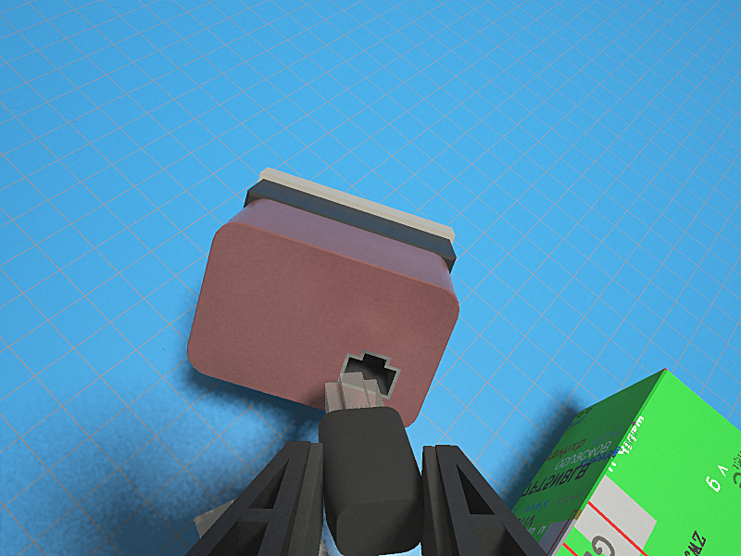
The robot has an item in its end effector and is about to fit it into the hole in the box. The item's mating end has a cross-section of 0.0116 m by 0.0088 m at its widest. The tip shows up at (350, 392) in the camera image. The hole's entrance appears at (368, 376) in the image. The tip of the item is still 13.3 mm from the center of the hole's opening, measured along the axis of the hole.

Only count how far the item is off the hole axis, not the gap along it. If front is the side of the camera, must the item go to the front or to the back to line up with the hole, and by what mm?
To the back, 2.7 mm.
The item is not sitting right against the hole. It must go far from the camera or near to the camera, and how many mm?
Far from the camera, by 2.7 mm.
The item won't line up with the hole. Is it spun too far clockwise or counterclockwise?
It's spun 17° too far counterclockwise.
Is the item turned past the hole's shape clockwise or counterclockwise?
counterclockwise
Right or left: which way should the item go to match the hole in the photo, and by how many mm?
Right, 3.9 mm
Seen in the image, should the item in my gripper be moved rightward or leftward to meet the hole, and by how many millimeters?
Rightward, 3.9 mm
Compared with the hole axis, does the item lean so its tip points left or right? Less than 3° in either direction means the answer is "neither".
left
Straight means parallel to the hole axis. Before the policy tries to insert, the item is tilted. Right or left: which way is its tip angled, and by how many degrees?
Left, 11 degrees
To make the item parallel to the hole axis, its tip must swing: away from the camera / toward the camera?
away
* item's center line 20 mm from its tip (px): (363, 450)
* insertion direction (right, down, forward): [0.03, -0.32, 0.95]
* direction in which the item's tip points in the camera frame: [-0.16, -0.37, 0.91]
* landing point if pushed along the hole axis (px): (354, 365)
